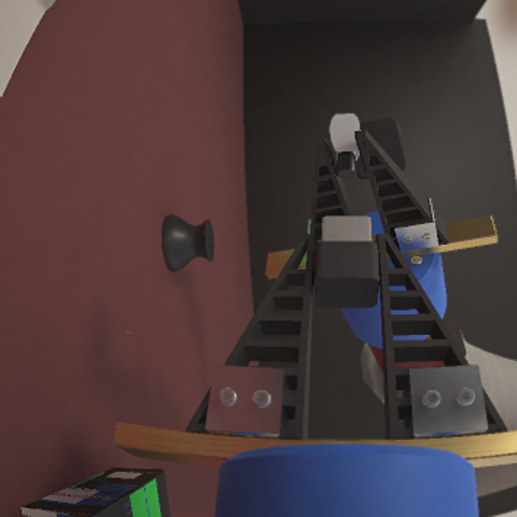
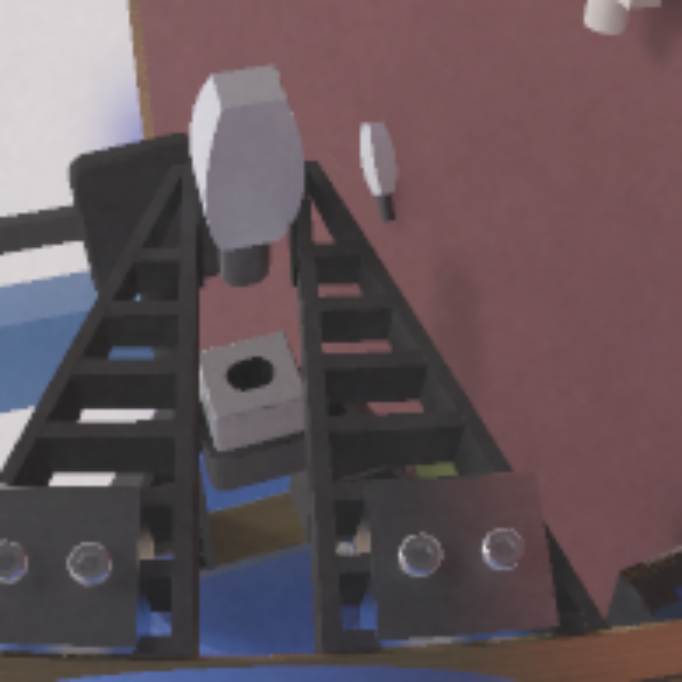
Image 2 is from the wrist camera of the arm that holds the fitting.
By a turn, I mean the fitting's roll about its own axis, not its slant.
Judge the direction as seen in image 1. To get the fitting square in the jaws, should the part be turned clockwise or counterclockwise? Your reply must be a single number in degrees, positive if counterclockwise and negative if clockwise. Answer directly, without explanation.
12
